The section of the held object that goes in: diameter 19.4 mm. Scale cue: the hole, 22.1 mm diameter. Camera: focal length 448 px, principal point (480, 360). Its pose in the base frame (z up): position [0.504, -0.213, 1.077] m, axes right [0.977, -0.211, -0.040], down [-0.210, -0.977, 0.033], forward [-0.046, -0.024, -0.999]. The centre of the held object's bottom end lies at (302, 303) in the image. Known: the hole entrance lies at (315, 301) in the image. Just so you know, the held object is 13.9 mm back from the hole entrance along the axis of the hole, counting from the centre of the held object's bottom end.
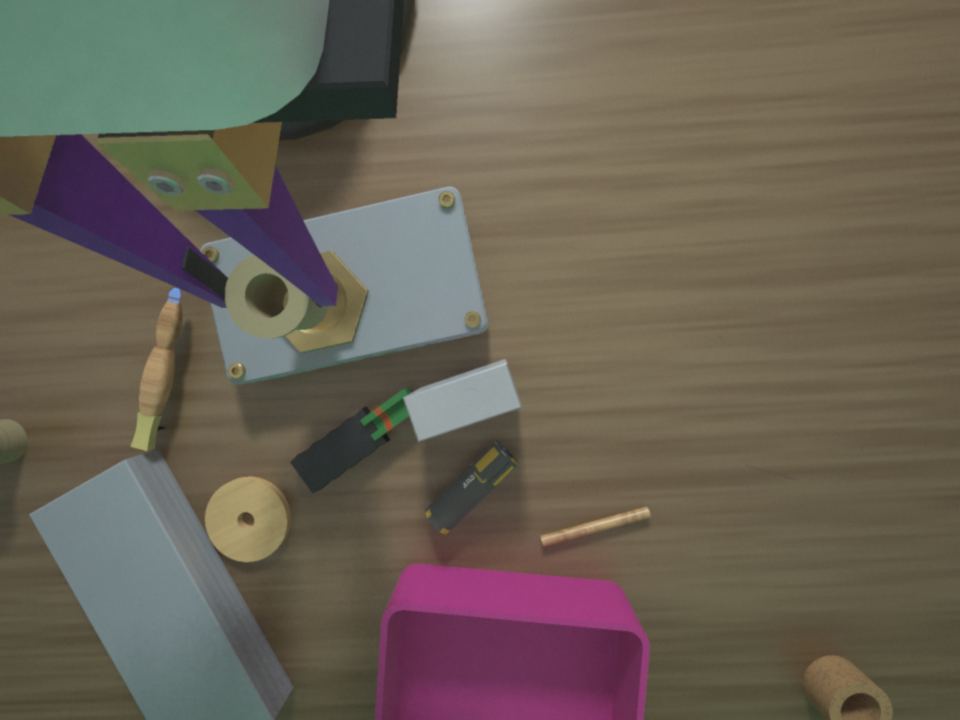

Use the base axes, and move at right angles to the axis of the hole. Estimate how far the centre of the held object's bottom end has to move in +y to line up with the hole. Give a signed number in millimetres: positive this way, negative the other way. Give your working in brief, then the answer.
Move down in the image ≈ -1.6 mm, along [-0.42, -0.91, 0.00]
Move away from the camera ≈ 1.3 mm, along [-0.91, 0.42, 0.00]
y: -1.6 × -0.91 + 1.3 × 0.42 = 2.0 mm
Final answer: 2.0
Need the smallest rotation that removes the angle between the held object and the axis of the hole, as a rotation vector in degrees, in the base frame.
[0, 0, 0]
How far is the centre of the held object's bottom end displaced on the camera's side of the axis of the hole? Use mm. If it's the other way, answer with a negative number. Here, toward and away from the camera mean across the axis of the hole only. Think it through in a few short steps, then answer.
Leading end at (302, 303), hole at (315, 301)
Gap along the axis ≈ 13.9 mm
Pushed straight in, it lands at (317, 306)
Its miss has a component of 3.3 px towards the camera
Scale that way ≈ 2.51 px/mm
Offset = 3.3 / 2.51 = 1.3 mm
Final answer: 1.3
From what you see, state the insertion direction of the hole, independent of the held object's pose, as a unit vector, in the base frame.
[0.00, 0.00, -1.00]
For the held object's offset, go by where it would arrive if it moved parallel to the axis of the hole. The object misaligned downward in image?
Yes
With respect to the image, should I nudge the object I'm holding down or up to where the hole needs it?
up
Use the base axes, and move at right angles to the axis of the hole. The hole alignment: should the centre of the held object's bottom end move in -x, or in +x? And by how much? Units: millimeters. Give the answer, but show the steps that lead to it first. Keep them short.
Move down in the image ≈ -1.6 mm, along [-0.42, -0.91, 0.00]
Move away from the camera ≈ 1.3 mm, along [-0.91, 0.42, 0.00]
x: -1.6 × -0.42 + 1.3 × -0.91 = -0.5 mm
Final answer: -x, 0.5 mm
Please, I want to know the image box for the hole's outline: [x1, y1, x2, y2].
[287, 273, 342, 329]
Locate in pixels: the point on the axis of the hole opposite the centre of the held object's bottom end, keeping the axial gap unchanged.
(299, 298)
